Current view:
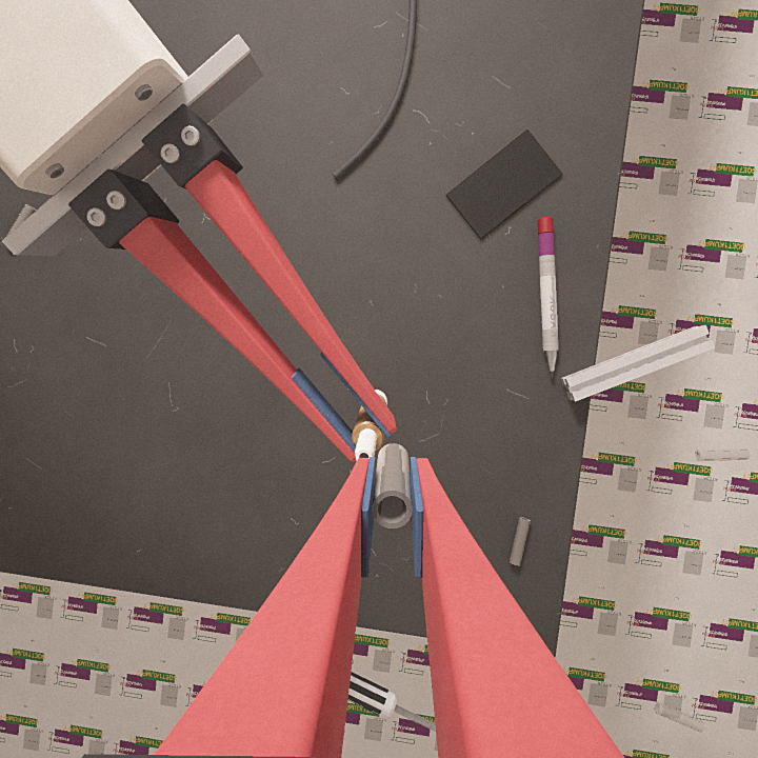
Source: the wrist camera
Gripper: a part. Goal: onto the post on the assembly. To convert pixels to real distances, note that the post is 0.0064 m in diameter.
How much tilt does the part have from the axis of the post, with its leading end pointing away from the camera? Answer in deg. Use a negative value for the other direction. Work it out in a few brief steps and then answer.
Leading end at [393, 458]
30 mm back along its center line: [392, 494]
If it were straight, that would be at [392, 492]
The difference has a component of 1.6 px farther from the camera
At about 3.81 px/mm, that's 1.6 / 3.81 = 0.4 mm
Its rear end leans asin(0.4 / 30) = 1° that way, so its leading end points closer to the camera
=> -1
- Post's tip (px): [363, 457]
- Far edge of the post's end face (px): [363, 465]
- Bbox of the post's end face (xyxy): [355, 449, 371, 465]
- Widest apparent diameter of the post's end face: 16 px
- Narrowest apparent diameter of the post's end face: 15 px
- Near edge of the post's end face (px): [364, 449]
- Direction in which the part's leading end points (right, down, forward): [0.01, -0.16, 0.99]
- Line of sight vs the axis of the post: 17°
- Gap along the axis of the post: 0.9 mm
